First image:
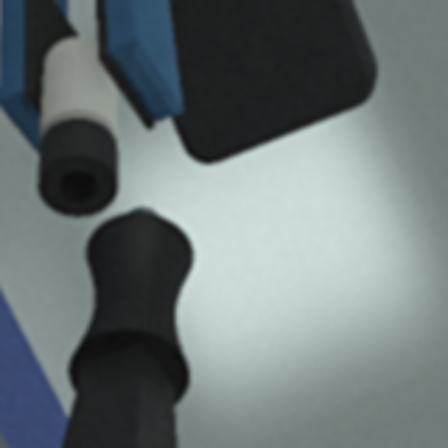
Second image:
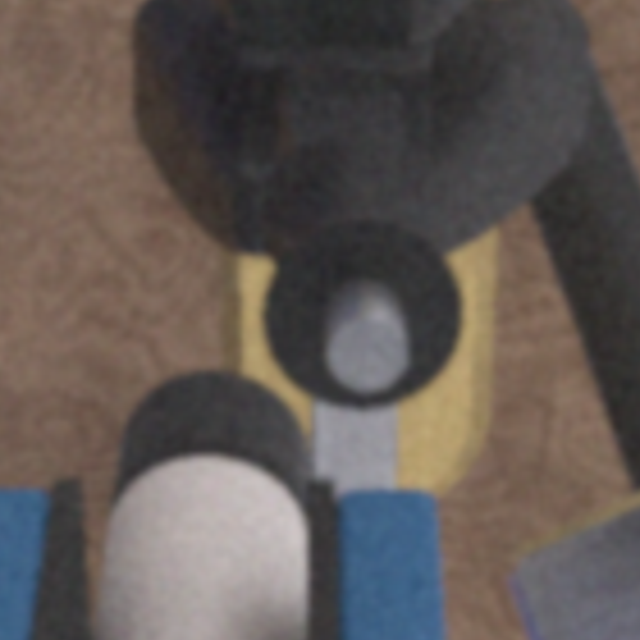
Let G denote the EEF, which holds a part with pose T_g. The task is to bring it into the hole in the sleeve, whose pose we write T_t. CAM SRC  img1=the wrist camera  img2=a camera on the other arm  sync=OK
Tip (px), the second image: (367, 354)
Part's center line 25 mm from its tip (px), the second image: (348, 205)
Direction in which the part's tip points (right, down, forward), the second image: [0.03, 0.41, -0.91]
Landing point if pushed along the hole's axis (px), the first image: (140, 164)
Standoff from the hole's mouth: 9.2 mm
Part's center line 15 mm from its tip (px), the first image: (134, 319)
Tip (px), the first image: (142, 222)
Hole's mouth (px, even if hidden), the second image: (213, 452)
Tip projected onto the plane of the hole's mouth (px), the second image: (371, 445)
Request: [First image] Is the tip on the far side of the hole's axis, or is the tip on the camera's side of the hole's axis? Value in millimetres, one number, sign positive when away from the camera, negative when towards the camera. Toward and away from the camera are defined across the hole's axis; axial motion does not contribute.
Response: -3.1
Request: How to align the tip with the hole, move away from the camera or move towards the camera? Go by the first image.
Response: Away
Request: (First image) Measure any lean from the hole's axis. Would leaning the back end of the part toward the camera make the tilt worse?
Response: Yes
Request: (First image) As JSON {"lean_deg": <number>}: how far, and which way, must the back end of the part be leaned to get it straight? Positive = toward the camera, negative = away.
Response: {"lean_deg": -6}
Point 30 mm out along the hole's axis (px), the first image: (72, 401)
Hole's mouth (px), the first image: (77, 187)
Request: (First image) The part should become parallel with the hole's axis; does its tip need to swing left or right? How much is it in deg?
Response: Left, 4 deg
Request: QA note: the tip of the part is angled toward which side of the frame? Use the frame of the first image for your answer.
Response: Right
